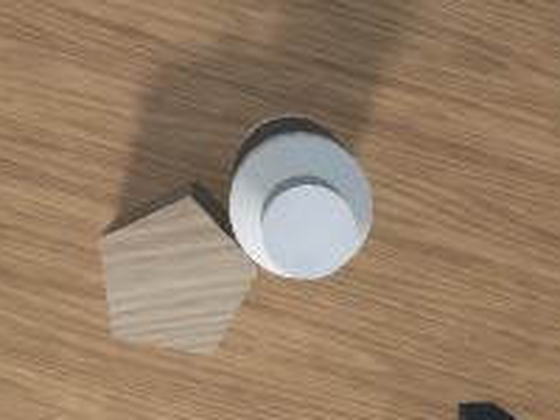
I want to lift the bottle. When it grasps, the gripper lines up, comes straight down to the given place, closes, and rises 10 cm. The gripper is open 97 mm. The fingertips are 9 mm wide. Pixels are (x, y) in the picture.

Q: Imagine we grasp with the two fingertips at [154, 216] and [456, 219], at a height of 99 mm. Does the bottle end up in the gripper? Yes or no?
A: Yes
